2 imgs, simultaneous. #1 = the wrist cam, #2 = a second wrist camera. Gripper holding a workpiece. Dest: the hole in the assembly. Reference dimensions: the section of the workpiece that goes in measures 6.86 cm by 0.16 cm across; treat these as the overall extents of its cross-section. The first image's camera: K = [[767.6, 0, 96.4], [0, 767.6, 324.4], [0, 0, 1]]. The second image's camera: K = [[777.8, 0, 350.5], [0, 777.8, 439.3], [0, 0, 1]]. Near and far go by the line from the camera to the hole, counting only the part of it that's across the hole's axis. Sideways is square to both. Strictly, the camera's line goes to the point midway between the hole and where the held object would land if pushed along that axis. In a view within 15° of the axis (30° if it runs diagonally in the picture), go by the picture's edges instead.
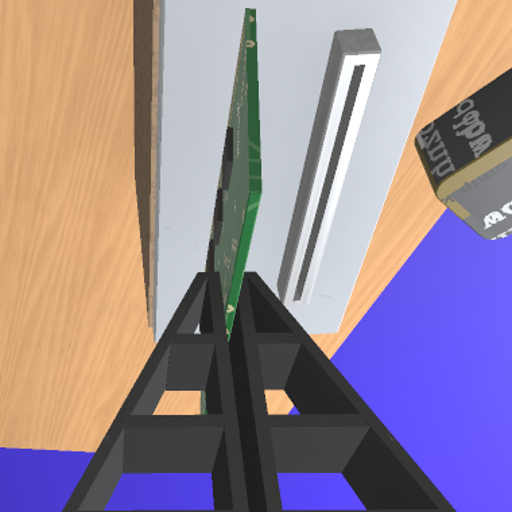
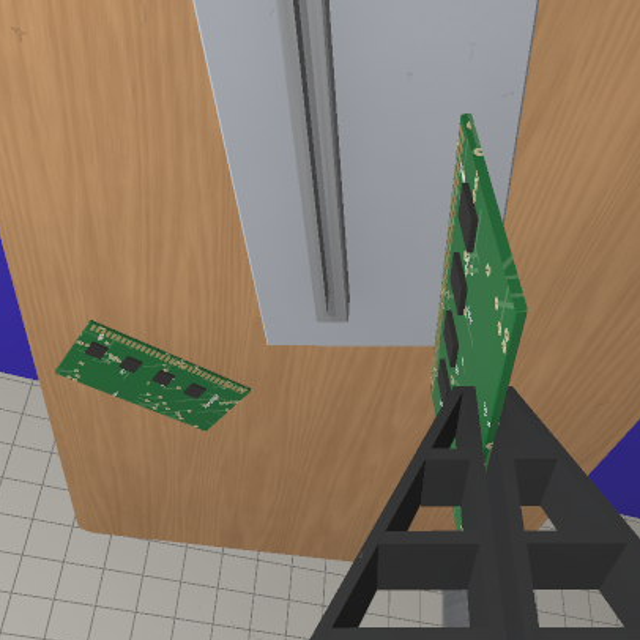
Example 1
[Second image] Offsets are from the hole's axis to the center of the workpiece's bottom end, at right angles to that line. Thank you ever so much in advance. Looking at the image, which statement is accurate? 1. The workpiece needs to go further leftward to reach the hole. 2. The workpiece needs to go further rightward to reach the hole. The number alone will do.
1
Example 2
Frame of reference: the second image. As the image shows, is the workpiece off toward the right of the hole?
Yes
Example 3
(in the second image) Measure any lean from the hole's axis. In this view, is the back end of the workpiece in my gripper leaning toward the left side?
No
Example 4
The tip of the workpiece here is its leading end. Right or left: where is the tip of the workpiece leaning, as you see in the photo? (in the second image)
left
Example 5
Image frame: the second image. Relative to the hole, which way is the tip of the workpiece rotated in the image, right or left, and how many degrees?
Left, 8 degrees
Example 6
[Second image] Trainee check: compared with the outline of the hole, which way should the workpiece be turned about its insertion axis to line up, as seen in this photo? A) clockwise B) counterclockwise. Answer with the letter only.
B
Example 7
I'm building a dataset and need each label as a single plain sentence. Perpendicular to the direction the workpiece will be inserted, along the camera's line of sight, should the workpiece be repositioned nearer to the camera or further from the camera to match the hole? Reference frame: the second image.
It should be repositioned nearer to the camera.
